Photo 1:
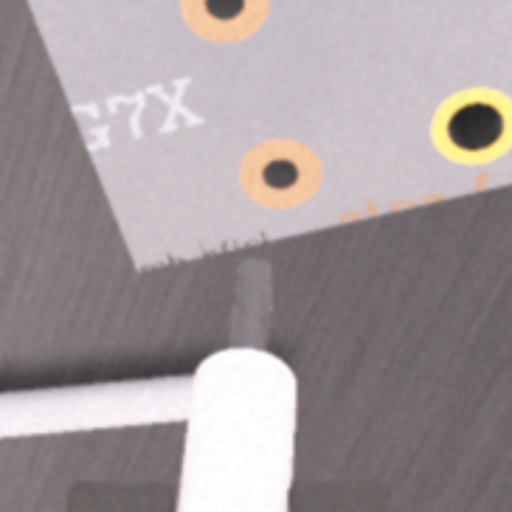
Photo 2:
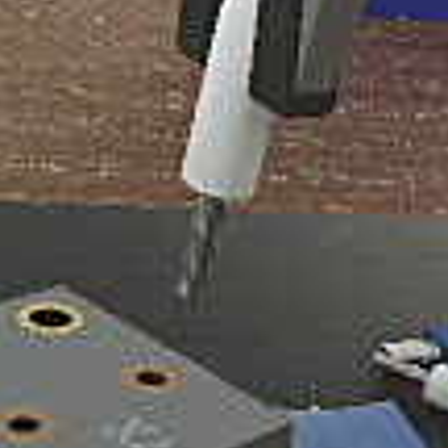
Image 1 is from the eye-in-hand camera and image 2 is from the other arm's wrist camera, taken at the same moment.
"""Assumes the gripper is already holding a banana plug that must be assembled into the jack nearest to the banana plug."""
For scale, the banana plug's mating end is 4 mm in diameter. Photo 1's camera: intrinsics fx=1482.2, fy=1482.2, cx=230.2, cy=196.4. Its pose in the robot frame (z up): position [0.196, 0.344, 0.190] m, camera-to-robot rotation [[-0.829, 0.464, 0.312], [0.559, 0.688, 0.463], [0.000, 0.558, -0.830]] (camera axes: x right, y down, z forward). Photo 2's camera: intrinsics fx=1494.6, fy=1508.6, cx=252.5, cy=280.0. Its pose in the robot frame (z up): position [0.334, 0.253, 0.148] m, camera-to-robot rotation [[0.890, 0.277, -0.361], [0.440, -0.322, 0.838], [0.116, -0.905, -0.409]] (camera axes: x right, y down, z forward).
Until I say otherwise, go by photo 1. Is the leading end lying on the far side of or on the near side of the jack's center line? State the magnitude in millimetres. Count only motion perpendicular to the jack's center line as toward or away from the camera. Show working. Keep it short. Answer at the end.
Photo 1: leading end at (256, 268), jack at (280, 174)
Photo 2: leading end at (189, 297), jack at (150, 379)
Let g be the gap along the axis, d the offset away from photo 1's camera, and s the offset to the right in photo 1
s ≈ -3.2 mm
In photo 1 it looks 10.4 mm out along the axis: 0.55 g + 0.84 d + 0.01 s = 10.4
In photo 2 it looks 12.1 mm out along the axis: 0.88 g + 0.25 d + 0.4 s = 12.1
Solving: g = 14.3 mm, d = 3.0 mm
Final answer: far side, 3.0 mm
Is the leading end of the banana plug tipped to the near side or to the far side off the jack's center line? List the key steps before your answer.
If it were straight, the banana plug would be seen about 37° from end-on
It's seen about 42° from end-on
Its back end leans 42 - 37 = 5° to the far side, so its leading end points to the near side
Final answer: near side
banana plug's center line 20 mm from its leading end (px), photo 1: (243, 399)
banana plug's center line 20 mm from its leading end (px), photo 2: (221, 169)
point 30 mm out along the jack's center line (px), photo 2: (169, 189)
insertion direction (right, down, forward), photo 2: [-0.12, 0.91, 0.41]
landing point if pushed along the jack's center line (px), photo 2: (179, 385)
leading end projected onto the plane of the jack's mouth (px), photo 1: (254, 196)
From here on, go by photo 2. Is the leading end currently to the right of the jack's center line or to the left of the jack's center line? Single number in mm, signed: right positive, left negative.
4.3
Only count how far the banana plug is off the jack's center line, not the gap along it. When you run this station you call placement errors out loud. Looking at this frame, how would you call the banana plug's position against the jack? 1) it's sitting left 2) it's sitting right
2
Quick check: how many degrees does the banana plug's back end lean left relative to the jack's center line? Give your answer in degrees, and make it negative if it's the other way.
-7
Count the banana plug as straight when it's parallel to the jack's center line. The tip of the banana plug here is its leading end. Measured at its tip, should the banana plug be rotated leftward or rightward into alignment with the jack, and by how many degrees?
Rightward, 7°
